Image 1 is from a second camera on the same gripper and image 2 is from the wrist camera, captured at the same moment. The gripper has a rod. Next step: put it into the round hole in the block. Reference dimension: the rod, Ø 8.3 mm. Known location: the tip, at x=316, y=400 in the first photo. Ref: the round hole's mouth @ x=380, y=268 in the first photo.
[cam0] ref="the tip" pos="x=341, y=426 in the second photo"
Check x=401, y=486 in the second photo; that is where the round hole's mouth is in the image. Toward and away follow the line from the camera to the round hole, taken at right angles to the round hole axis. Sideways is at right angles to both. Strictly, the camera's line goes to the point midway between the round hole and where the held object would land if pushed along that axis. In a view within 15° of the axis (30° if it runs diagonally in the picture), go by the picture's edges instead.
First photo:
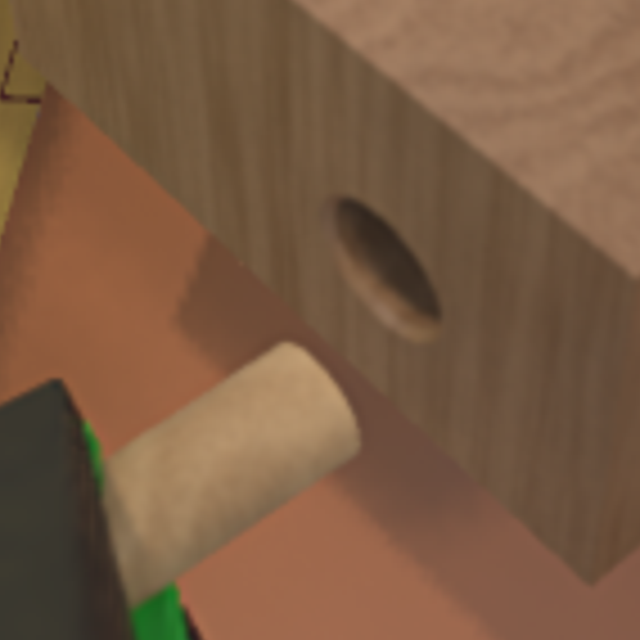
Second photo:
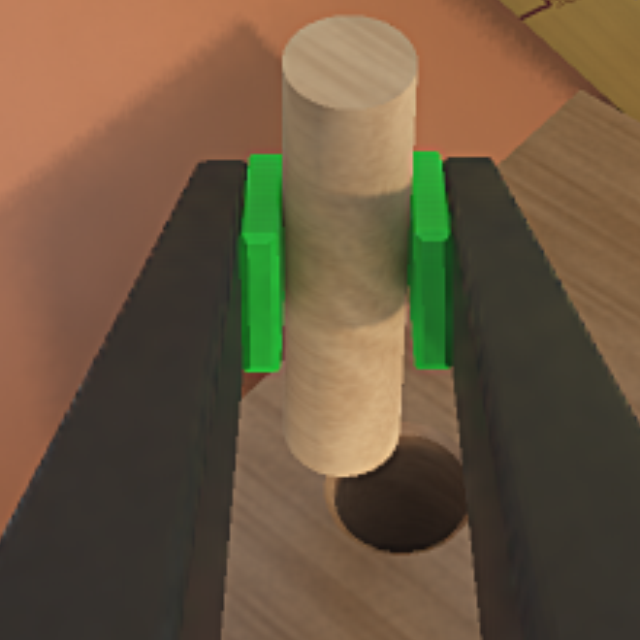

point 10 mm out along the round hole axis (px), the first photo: x=262, y=355
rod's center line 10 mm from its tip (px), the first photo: x=190, y=485
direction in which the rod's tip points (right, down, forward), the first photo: [0.81, -0.47, 0.35]
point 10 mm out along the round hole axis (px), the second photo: x=398, y=400
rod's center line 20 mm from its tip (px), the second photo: x=346, y=234
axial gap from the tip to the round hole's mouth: 8.7 mm
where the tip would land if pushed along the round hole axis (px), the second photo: x=346, y=501
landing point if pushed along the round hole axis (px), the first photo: x=418, y=323

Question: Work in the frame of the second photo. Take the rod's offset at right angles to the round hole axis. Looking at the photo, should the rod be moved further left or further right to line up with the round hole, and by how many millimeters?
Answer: Further right, 4.1 mm

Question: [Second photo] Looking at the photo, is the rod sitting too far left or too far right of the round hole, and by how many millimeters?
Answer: Too far left, 4.1 mm

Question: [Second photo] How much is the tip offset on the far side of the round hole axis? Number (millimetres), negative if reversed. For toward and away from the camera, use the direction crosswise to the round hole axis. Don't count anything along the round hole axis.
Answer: -1.0

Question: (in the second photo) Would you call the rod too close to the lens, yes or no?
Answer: Yes

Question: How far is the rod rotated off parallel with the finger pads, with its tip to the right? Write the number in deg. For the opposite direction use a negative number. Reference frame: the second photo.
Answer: -1

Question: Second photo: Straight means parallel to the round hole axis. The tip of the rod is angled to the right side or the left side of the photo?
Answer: It is angled to the left side.

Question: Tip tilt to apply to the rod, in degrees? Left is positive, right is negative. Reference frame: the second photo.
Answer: -3°
